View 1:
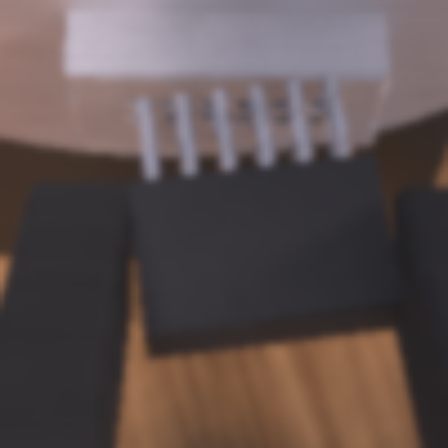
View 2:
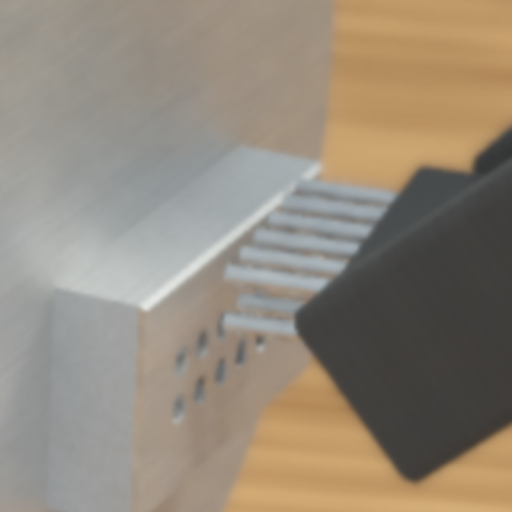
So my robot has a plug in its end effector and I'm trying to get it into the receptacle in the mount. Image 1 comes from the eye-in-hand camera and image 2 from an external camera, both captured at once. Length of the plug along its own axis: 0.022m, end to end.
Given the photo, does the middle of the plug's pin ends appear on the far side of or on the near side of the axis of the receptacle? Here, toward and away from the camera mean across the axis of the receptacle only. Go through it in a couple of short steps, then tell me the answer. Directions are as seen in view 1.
View 1: leading end at (237, 98), receptacle at (225, 112)
View 2: leading end at (262, 252), receptacle at (233, 339)
Let g be the gap along the axis, d the offset away from view 1's camera, and s the offset to the right in view 1
s ≈ 1.2 mm
In view 1 it looks -1.3 mm out along the axis: 0.92 g + 0.39 d = -1.3
In view 2 it looks -6.5 mm across the axis (down is positive): 0.89 d - 0.45 s = -6.5
Solving: g = 1.4 mm, d = -6.7 mm
So: Near side
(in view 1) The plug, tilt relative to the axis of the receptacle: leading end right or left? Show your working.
Leading end at (237, 98)
20 mm back along its center line: (269, 311)
If it were straight, that would be at (238, 314)
The difference has a component of 31.3 px right
At about 11.63 px/mm, that's 31.3 / 11.63 = 2.7 mm
Its back end leans asin(2.7 / 20) = 8° that way, so its leading end points left
So: Left
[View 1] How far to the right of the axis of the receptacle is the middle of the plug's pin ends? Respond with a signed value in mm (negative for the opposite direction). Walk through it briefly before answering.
Leading end at (237, 98), receptacle at (225, 112)
Gap along the axis ≈ 1.4 mm
Pushed straight in, it lands at (237, 84)
Its miss has a component of 11.9 px right
Scale that way ≈ 10.31 px/mm
Offset = 11.9 / 10.31 = 1.2 mm
So: +1.2
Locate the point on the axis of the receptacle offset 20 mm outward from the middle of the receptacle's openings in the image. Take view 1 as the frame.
(225, 318)
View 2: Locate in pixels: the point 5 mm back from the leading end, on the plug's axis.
(330, 262)
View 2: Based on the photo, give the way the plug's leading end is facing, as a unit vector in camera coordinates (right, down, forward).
[-0.96, -0.13, 0.26]
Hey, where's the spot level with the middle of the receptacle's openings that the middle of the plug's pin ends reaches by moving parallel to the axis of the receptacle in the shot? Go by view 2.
(243, 248)
